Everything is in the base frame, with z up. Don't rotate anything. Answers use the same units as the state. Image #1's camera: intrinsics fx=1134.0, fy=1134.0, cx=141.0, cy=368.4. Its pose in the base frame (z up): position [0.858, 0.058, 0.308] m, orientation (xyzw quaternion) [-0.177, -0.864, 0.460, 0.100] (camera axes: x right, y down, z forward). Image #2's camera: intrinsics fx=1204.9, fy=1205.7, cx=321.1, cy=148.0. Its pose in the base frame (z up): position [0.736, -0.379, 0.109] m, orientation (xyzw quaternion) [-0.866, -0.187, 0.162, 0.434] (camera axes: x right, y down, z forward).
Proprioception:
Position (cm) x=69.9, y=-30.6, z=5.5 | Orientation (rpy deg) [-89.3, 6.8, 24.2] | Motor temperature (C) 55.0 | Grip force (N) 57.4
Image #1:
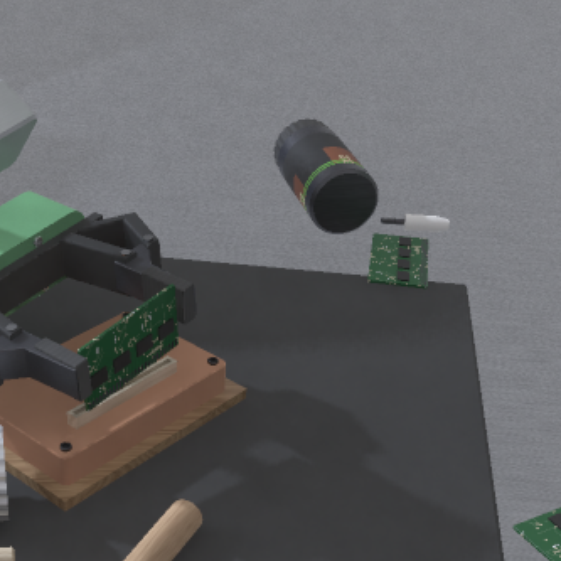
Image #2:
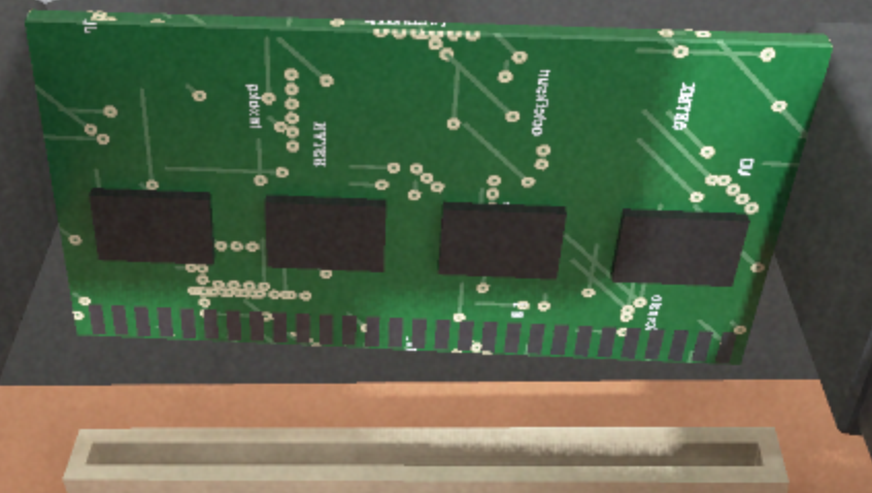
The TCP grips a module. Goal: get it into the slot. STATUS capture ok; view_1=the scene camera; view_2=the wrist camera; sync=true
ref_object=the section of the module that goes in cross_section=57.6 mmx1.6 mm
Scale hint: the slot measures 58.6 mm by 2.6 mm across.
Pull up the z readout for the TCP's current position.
5.5 cm
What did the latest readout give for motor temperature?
55.0 C
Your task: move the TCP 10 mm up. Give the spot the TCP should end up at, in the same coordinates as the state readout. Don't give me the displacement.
x=69.9, y=-30.6, z=6.5
